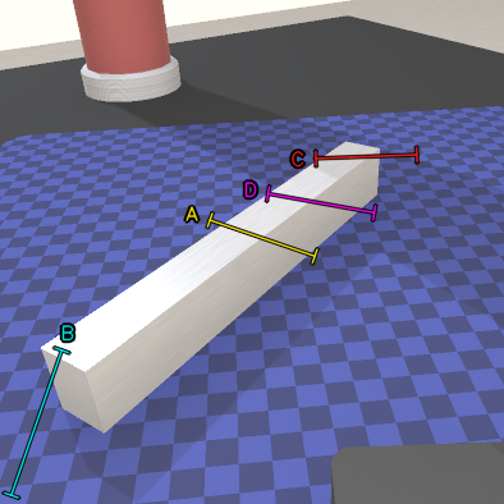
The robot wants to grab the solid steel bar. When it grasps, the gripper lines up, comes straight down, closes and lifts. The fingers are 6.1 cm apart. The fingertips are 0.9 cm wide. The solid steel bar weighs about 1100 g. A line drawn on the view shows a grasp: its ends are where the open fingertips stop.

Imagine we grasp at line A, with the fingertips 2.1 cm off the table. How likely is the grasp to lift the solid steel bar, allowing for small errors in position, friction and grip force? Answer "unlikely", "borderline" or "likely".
likely
